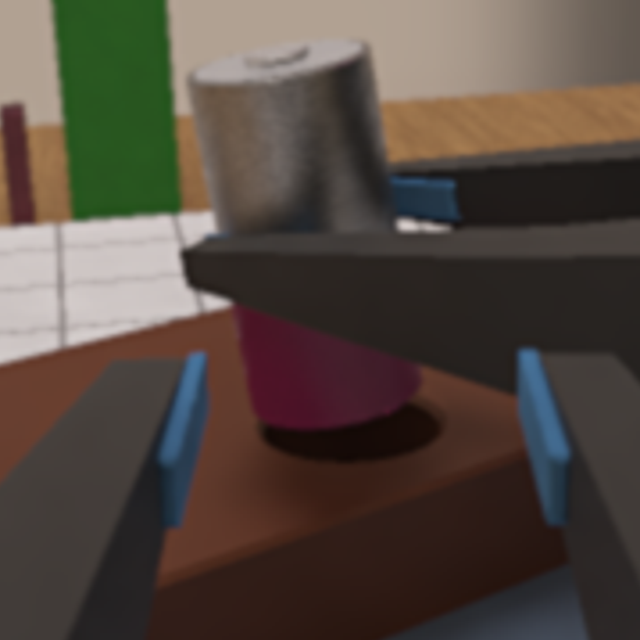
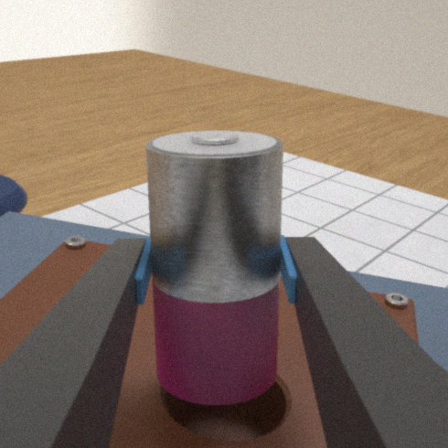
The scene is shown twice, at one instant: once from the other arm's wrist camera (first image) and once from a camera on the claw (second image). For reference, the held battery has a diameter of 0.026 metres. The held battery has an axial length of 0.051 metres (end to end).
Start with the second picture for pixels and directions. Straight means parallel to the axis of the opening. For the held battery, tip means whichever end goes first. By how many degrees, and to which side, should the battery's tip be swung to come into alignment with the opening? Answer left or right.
5 degrees, left

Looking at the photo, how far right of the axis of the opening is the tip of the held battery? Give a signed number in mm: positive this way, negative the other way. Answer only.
-2.5

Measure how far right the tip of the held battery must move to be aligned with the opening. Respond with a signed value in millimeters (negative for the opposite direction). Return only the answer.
2.5

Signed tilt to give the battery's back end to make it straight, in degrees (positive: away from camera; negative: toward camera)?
-5°

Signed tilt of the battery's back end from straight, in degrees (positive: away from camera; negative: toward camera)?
+5°

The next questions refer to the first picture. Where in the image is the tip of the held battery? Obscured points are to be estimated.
(337, 393)

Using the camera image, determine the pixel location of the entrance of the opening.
(351, 422)

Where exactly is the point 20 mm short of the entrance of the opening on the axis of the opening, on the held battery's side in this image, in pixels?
(347, 296)

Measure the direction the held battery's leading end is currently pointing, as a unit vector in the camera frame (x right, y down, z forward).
[0.16, 0.92, 0.35]

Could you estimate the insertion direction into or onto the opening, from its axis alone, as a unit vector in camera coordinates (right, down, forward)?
[0.03, 0.93, 0.35]

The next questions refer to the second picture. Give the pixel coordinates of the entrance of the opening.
(226, 393)

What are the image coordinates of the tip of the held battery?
(216, 370)

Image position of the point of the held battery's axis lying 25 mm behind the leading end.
(215, 263)

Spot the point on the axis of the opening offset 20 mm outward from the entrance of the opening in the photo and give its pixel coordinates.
(234, 316)

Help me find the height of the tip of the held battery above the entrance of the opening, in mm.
5.4

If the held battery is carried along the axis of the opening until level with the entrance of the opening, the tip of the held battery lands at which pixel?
(214, 391)

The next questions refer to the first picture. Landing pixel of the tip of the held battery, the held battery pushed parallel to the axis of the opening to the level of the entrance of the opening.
(338, 427)
